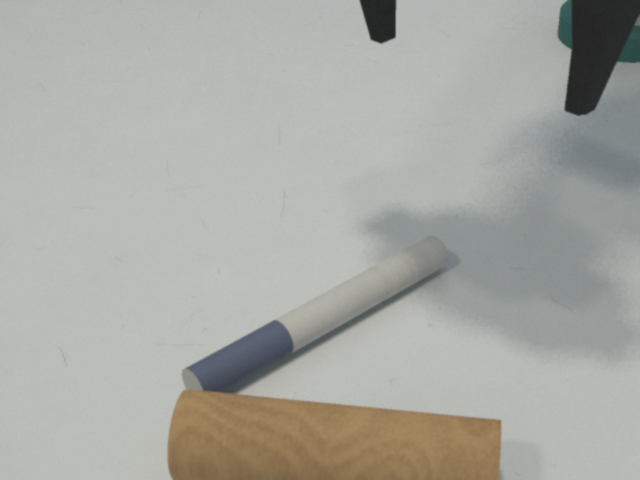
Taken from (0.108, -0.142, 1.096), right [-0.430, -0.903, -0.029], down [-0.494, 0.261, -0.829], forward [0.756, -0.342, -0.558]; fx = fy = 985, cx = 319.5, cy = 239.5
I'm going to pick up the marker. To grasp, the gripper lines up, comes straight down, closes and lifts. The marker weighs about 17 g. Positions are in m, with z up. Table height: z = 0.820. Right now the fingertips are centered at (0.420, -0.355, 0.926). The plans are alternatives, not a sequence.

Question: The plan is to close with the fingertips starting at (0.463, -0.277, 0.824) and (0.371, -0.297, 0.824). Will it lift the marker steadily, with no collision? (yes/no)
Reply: yes

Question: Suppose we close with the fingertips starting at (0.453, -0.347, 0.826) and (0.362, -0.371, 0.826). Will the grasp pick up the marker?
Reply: No.

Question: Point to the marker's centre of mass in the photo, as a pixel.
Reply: (325, 312)
